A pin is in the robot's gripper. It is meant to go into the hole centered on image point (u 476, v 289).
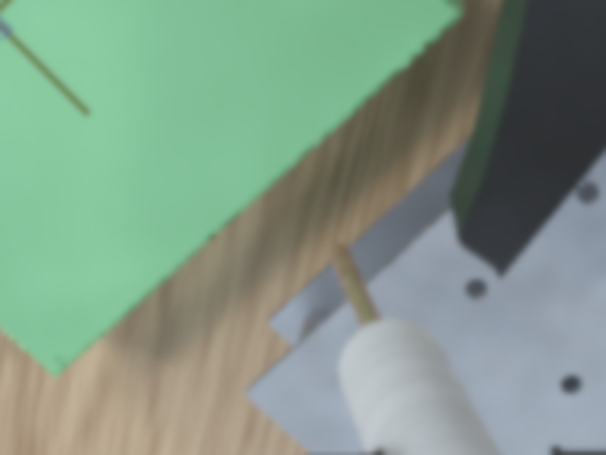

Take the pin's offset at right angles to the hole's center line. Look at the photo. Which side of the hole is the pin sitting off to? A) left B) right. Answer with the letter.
A
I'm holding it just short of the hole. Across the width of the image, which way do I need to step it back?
To the right.
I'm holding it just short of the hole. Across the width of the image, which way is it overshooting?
To the left.
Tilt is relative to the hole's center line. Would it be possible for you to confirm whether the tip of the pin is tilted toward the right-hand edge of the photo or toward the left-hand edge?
It is tilted toward the left-hand edge.
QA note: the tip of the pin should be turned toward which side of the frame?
Right
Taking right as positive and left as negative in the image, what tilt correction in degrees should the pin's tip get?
14°
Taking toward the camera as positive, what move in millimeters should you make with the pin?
-5.5 mm
